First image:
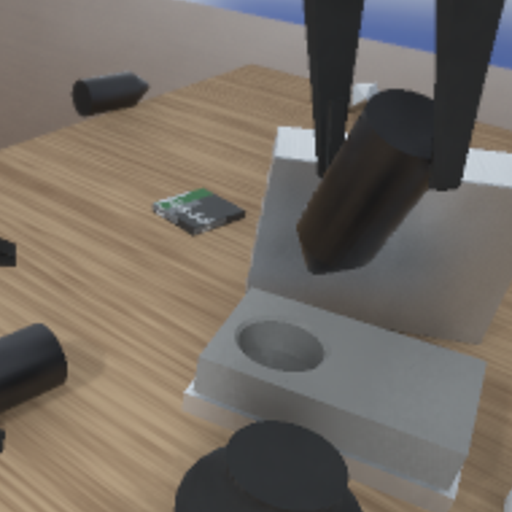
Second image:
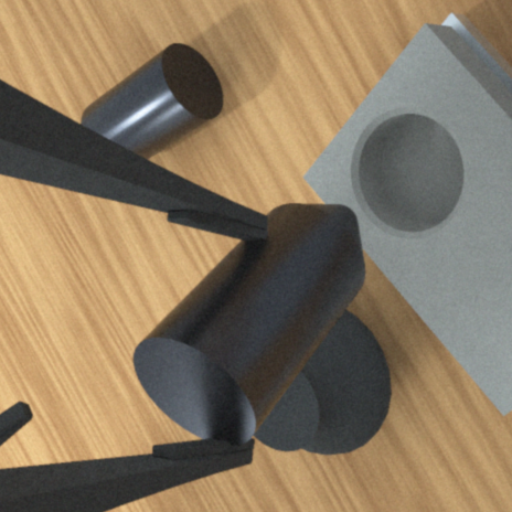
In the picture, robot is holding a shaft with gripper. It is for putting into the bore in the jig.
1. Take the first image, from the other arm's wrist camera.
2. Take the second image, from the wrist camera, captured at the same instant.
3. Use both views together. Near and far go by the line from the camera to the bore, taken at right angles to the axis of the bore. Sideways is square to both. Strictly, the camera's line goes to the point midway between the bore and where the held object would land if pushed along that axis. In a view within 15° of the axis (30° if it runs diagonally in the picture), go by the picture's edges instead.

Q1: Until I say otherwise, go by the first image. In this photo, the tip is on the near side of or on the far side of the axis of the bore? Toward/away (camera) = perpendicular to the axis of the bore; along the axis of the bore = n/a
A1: near side
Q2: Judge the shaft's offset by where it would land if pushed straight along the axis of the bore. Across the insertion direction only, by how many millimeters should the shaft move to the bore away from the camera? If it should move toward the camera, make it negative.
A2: +4.1 mm
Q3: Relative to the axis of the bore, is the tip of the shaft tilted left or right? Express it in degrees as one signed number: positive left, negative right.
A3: 13
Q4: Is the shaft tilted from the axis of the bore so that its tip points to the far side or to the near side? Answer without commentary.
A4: far side
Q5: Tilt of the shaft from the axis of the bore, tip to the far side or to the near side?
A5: far side
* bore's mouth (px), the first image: (281, 342)
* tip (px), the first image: (315, 266)
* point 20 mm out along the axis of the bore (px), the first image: (293, 299)
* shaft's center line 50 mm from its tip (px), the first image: (389, 159)
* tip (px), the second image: (343, 218)
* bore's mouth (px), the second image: (406, 175)
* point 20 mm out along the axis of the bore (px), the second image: (372, 183)
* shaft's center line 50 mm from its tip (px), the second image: (231, 348)
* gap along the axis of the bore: 0.0376 m
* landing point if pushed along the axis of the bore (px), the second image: (410, 196)
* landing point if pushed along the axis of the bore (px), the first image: (292, 350)
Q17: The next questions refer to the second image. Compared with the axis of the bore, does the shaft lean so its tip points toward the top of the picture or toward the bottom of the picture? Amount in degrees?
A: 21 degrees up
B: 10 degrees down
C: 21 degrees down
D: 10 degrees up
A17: A
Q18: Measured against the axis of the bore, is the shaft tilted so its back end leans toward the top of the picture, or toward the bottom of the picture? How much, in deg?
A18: down, 21 degrees
